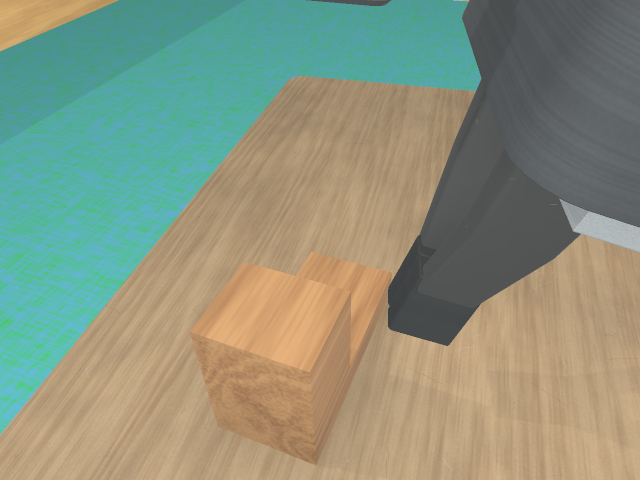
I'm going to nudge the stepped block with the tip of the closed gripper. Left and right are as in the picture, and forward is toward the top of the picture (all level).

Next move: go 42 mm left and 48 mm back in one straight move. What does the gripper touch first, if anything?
The stepped block
